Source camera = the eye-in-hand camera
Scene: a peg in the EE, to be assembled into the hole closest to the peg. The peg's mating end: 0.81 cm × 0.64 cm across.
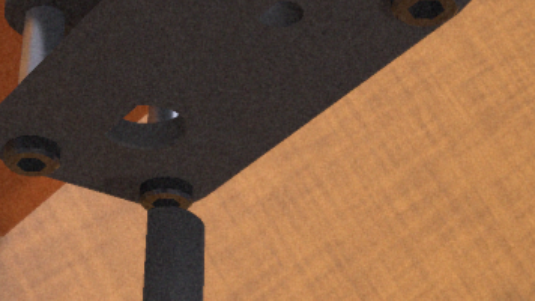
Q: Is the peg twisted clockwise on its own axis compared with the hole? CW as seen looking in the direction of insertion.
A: No
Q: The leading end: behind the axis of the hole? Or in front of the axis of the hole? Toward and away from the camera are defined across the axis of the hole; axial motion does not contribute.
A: Behind
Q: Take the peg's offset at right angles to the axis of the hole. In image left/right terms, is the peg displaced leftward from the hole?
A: No
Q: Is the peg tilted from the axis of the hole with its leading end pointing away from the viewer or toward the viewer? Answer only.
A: Away
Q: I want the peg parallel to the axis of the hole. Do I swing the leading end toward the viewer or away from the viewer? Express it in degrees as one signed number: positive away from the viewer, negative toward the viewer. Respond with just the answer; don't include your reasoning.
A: -5.1
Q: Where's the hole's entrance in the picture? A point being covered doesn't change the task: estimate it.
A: (145, 128)
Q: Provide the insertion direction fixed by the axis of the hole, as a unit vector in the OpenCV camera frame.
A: [0.02, -0.75, 0.66]
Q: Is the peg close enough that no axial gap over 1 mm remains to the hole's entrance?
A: No
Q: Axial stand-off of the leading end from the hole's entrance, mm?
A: 8.8 mm
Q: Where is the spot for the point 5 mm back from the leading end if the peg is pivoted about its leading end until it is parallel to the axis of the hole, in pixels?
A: (168, 267)
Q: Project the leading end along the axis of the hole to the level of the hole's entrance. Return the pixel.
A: (169, 152)
